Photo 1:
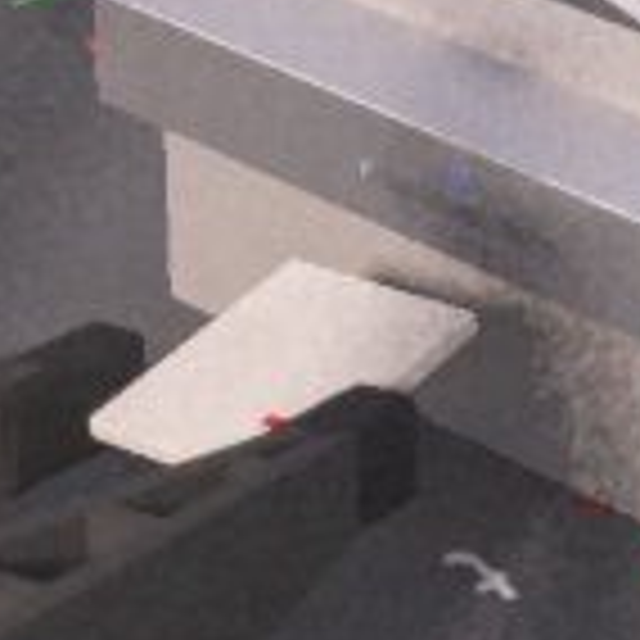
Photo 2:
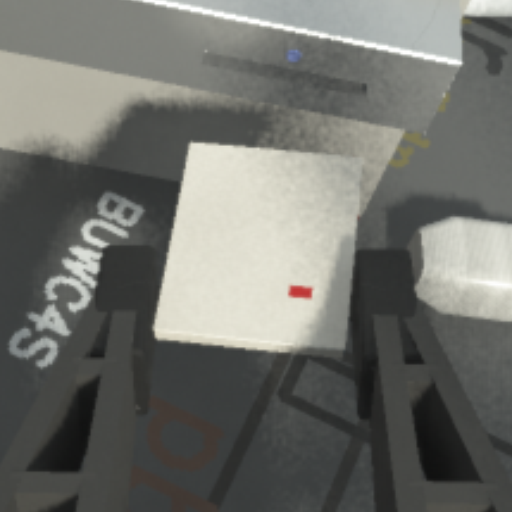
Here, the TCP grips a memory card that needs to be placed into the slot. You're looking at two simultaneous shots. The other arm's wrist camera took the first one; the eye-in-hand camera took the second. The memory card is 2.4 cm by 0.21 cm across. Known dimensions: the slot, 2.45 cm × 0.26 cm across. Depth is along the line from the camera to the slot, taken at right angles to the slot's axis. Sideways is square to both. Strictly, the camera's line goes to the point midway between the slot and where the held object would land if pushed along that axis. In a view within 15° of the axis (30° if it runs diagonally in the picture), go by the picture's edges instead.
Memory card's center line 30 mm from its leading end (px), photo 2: [250, 331]
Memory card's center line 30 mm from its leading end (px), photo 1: [192, 450]
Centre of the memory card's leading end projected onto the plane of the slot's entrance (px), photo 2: [280, 85]
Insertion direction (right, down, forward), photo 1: [0.61, -0.44, 0.66]
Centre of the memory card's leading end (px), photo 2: [276, 153]
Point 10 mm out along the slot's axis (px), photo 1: [402, 260]
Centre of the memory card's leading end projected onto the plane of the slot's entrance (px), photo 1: [454, 227]

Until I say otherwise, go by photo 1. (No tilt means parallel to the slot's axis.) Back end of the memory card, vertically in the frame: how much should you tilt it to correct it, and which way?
3.0°, down

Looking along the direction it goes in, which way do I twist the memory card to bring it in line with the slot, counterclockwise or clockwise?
Twist it 12.7° clockwise.

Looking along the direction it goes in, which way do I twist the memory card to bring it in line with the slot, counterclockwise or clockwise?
Twist it 12.7° clockwise.
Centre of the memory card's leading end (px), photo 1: [384, 293]
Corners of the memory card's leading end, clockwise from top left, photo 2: [190, 141], [363, 156], [362, 166], [190, 151]
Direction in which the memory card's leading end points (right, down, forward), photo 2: [0.15, -0.82, 0.56]
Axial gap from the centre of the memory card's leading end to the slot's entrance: 13 mm

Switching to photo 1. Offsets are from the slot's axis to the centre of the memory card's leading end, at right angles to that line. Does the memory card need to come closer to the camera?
Yes.

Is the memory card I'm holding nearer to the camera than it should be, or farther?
It's farther than it should be.

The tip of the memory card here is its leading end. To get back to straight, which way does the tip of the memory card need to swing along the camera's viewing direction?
Away from the camera

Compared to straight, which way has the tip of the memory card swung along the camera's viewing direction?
Toward the camera
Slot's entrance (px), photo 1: [456, 210]
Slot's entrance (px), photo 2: [286, 74]

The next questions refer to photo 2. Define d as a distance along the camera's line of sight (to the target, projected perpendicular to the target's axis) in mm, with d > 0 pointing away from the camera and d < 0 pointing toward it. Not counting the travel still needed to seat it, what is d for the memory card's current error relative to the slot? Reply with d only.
2

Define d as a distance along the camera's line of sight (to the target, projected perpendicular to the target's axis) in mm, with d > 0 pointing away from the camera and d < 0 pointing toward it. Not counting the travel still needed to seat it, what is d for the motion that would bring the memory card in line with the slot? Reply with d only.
-2
